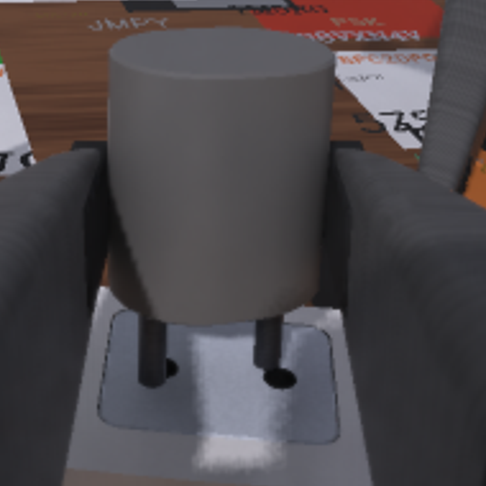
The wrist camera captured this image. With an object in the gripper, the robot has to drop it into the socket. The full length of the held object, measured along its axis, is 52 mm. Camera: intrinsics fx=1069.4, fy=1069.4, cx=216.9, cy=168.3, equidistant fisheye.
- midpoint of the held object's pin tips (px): (210, 373)
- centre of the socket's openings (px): (220, 373)
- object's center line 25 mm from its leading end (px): (216, 228)
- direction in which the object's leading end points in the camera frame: [-0.04, 0.94, 0.35]
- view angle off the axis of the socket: 50.0°
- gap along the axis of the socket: 1 mm
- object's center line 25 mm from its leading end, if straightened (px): (227, 241)
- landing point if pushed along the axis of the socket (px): (209, 380)
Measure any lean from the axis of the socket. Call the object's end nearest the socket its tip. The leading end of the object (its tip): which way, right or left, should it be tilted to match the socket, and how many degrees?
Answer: Left, 4.6°
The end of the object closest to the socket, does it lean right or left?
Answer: It leans right.
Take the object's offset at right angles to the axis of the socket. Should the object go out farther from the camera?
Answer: Yes
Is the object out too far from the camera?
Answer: No
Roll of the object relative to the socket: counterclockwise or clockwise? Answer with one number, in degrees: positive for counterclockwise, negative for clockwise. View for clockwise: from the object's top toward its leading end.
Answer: 20.0
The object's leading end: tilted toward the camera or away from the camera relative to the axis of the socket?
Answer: toward
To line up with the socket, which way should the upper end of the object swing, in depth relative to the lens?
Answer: Toward the lens
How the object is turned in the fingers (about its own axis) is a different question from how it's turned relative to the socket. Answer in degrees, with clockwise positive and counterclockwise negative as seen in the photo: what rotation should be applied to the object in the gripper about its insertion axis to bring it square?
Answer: +19.6°
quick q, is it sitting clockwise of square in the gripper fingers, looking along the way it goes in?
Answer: no
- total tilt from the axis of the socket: 9.7°
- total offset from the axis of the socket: 3 mm
